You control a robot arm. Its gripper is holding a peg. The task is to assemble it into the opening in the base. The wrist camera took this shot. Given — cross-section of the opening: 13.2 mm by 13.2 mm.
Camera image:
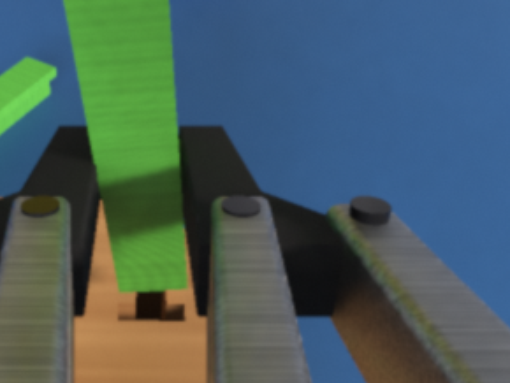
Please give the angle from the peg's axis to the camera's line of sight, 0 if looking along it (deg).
38°
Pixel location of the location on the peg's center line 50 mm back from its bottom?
[124, 35]
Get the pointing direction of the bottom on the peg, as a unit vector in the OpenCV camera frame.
[0.09, 0.76, 0.64]
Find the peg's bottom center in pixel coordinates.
[152, 263]
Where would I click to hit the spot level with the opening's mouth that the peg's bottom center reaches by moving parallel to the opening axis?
[151, 292]
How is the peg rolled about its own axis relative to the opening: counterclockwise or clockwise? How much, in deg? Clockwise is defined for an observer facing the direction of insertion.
0°
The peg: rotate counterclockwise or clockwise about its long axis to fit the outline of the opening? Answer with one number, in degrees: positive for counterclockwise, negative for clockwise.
0
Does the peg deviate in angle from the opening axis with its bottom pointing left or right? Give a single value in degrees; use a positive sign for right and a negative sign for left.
+7
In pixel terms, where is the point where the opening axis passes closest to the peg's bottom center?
[152, 263]
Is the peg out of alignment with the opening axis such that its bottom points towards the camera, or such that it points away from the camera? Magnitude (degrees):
0°
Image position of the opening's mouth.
[151, 292]
